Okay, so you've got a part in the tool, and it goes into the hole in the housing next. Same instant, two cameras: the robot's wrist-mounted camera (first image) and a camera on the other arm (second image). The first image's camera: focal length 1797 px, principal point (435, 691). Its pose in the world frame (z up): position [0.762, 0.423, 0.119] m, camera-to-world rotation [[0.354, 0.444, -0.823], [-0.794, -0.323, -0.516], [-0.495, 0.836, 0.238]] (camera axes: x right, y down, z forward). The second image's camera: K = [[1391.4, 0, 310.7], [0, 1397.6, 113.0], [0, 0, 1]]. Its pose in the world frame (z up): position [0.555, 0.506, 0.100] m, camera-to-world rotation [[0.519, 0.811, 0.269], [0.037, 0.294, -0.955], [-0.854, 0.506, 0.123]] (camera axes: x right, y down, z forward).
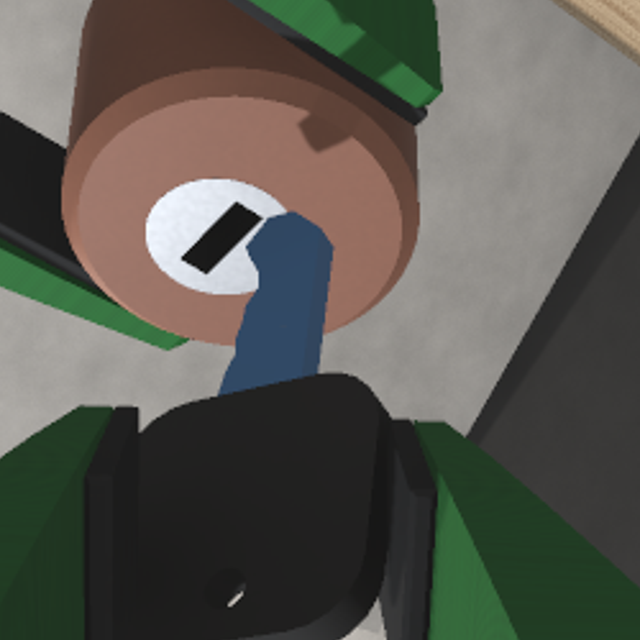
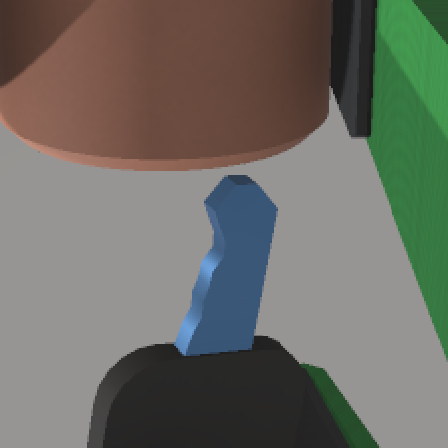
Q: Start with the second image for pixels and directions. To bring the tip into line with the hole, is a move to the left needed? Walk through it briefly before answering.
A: Tip at (241, 180), hole at (146, 125)
Gap along the axis ≈ 6.6 mm
Pushed straight in, it lands at (242, 123)
Its miss has a component of 95.7 px to the right
Scale that way ≈ 9.25 px/mm
Offset = 95.7 / 9.25 = 10.3 mm
Answer: Yes
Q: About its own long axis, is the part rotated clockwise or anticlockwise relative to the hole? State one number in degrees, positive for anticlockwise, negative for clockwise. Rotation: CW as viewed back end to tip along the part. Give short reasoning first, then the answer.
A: Across its tip, its midline runs from (230, 180) to (251, 179)
Matched to the hole, that would run from (229, 178) to (253, 181)
So it's rolled about 25° clockwise
Answer: -25
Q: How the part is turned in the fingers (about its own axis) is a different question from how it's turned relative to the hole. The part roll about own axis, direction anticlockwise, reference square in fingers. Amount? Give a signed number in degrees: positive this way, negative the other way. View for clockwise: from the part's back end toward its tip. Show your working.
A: Across its tip, its midline runs from (230, 180) to (251, 179)
Square in the fingers, that would run from (235, 182) to (247, 177)
So it's rolled about 29° anticlockwise
Answer: +29
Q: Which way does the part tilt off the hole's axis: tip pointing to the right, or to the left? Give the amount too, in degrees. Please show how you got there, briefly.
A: Tip at (241, 180)
30 mm back along its center line: (198, 420)
If it were straight, that would be at (238, 423)
The difference has a component of 40.0 px to the left
At about 8.59 px/mm, that's 40.0 / 8.59 = 4.7 mm
Its back end leans asin(4.7 / 30) = 9° that way, so its tip points to the right
Answer: 9 degrees right
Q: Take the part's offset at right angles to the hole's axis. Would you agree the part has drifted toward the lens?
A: No
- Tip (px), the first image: (287, 223)
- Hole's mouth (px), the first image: (221, 238)
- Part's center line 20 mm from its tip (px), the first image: (263, 395)
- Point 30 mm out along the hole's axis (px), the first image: (209, 465)
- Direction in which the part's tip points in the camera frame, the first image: [0.07, -0.89, 0.46]
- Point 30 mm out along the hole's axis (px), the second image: (148, 376)
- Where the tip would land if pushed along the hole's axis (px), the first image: (288, 177)
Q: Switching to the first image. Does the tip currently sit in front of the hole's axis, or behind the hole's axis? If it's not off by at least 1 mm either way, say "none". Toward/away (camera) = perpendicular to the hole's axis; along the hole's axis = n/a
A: In front
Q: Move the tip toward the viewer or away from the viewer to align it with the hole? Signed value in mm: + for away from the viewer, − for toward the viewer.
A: +8.2
